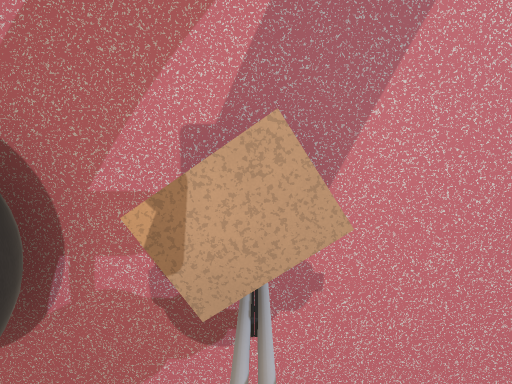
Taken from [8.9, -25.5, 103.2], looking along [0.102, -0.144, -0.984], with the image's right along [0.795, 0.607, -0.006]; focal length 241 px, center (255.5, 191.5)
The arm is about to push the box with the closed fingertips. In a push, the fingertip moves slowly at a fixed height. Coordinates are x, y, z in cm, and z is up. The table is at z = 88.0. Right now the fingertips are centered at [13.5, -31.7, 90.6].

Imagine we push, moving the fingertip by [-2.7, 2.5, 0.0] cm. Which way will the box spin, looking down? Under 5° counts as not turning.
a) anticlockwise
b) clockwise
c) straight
b

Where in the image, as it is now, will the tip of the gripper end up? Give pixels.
[242, 224]

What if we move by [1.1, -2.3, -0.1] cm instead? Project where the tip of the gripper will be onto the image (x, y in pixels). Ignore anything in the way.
[245, 323]

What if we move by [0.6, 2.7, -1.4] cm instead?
[289, 246]

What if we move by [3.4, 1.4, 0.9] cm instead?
[320, 312]
